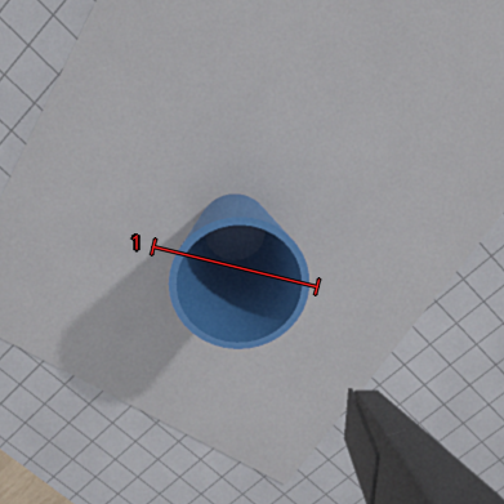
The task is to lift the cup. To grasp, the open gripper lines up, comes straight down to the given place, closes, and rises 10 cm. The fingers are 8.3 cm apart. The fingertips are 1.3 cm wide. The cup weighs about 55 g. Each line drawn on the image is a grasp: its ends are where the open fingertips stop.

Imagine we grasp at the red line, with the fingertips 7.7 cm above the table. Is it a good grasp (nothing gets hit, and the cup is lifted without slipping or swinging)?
Yes.
